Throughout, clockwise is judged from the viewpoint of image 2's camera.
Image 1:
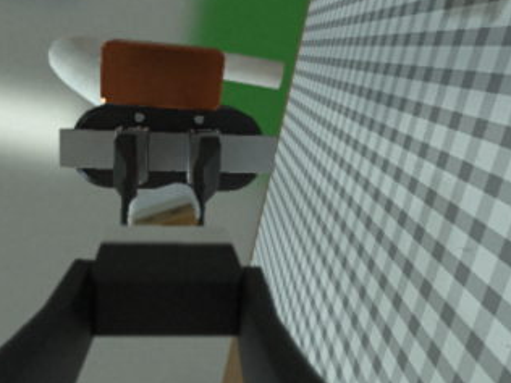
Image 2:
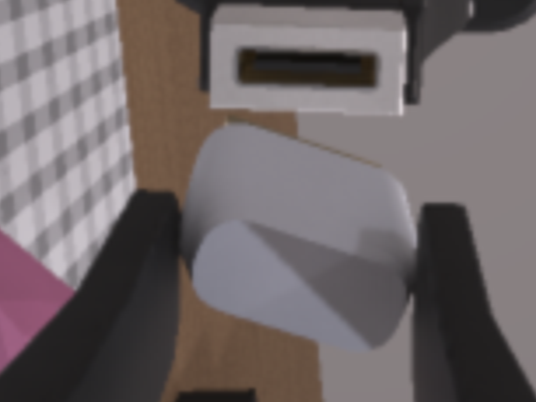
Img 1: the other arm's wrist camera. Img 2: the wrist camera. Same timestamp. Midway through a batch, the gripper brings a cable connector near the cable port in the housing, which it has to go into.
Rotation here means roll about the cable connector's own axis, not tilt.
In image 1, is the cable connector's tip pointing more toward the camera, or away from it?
toward
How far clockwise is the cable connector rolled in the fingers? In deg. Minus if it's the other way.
+18
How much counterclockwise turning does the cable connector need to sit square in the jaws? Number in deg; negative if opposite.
+18
